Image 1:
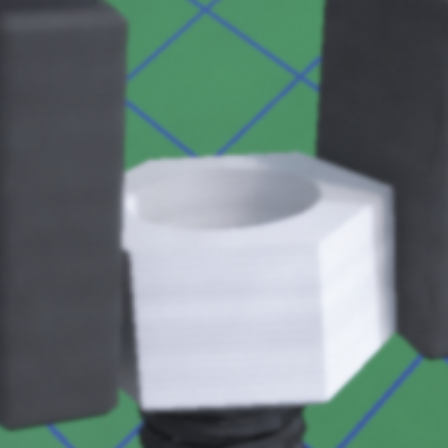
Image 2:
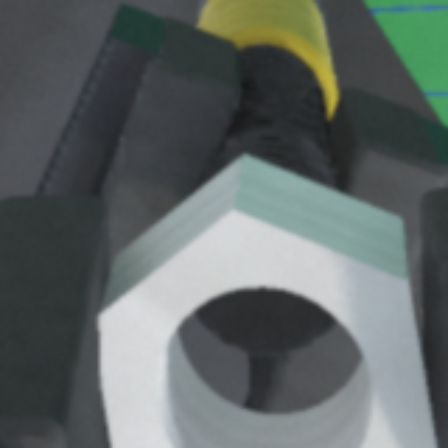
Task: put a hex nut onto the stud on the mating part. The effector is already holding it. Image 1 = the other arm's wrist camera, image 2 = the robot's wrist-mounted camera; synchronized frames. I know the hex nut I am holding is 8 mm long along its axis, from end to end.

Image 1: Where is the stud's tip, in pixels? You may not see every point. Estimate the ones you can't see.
[221, 368]

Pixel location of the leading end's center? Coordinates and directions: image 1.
[233, 341]

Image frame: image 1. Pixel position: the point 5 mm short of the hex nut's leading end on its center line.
[228, 257]

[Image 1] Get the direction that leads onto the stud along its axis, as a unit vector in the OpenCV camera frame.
[0.01, 0.99, 0.12]

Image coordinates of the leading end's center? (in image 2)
[272, 317]

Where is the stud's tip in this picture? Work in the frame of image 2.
[269, 273]

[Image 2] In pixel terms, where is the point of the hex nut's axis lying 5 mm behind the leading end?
[267, 360]

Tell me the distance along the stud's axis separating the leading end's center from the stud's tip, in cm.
0.2

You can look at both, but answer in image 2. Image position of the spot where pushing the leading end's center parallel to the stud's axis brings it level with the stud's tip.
[271, 300]

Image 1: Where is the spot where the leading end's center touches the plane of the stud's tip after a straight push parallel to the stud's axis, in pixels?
[233, 378]

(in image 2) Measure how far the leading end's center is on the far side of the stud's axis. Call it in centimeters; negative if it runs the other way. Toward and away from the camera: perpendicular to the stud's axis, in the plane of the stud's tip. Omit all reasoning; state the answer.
0.2

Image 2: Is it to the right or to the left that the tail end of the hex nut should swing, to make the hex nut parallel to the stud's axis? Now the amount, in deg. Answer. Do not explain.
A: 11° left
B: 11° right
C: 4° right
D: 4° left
C

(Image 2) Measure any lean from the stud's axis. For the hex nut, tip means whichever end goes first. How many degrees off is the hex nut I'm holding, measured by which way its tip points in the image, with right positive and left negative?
4°

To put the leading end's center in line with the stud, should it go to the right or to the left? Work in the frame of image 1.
Left
